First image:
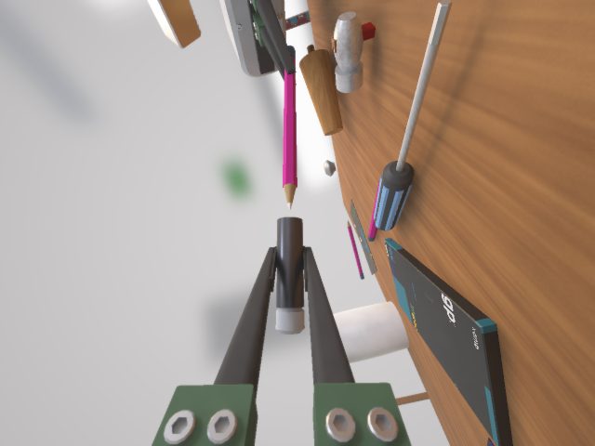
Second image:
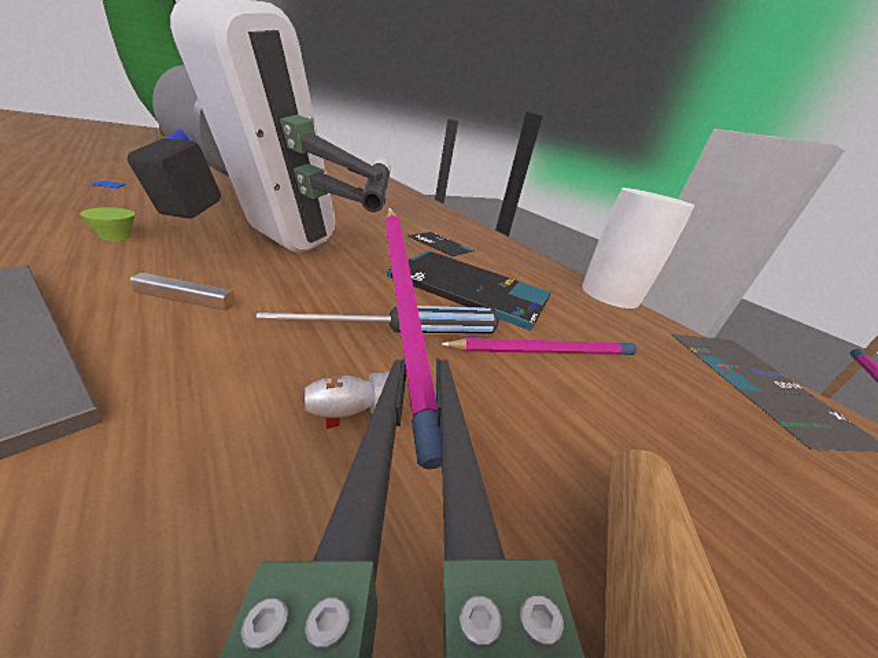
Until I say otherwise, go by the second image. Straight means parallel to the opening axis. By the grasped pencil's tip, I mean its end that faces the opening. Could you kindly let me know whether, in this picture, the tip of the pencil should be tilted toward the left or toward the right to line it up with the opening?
The tip should be tilted toward the right.

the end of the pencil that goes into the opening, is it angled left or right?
left

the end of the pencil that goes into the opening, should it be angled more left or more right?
right

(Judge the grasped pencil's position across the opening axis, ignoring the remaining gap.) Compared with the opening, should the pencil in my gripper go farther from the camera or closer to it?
It should go farther from the camera.

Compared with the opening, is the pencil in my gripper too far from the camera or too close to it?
It's too close to the camera.

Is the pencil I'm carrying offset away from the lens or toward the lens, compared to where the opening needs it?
It's offset toward the lens.

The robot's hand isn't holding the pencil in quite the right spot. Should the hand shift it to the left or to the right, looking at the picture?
It should shift it to the left.

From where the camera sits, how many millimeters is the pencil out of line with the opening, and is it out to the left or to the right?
10.0 mm, to the right
